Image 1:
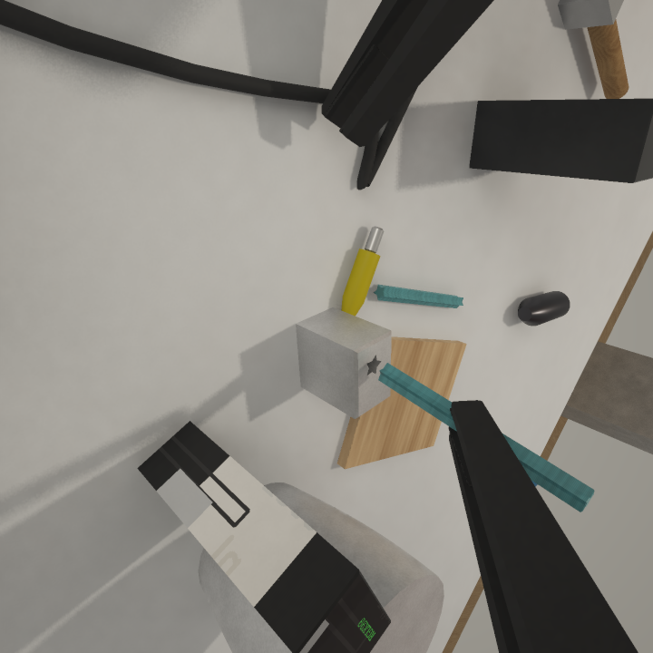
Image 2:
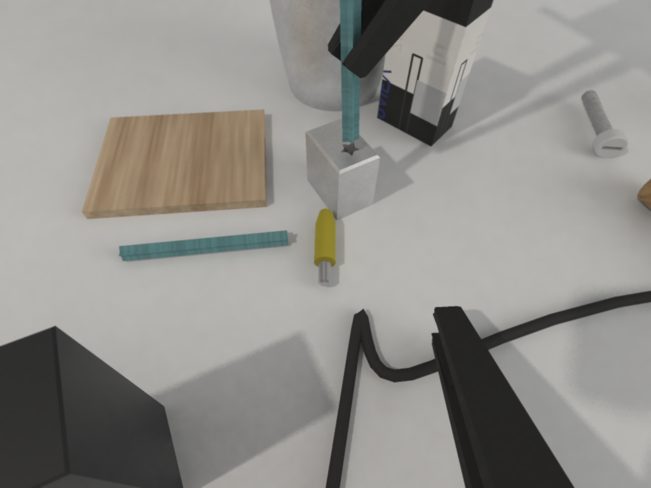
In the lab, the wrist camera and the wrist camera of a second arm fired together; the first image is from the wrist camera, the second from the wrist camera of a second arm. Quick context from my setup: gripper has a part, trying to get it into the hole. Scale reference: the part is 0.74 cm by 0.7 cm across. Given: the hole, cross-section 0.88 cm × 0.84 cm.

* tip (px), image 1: (383, 371)
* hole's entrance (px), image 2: (349, 148)
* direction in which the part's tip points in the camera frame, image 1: [-0.68, -0.42, 0.60]
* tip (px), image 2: (350, 139)

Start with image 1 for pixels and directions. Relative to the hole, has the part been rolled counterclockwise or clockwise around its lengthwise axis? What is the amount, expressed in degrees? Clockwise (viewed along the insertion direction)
counterclockwise, 1.7 degrees
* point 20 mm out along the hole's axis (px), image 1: (416, 386)
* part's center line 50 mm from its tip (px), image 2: (349, 15)
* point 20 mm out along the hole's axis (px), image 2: (352, 111)
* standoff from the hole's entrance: 5.1 mm

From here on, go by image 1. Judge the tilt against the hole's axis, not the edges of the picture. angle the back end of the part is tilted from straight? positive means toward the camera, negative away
-4.3°

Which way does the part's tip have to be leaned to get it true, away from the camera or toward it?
Away

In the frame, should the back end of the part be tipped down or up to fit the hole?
up

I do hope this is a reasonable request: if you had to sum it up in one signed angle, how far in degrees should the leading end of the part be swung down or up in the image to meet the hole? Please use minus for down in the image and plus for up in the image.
-6.1°
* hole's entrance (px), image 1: (373, 365)
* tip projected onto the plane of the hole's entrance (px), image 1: (373, 366)
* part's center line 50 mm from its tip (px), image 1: (506, 448)
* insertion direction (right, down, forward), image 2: [-0.01, 0.56, 0.83]
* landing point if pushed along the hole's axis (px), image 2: (349, 148)

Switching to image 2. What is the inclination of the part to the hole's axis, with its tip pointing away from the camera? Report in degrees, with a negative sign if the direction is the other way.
-6.5

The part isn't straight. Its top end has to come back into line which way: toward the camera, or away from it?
toward
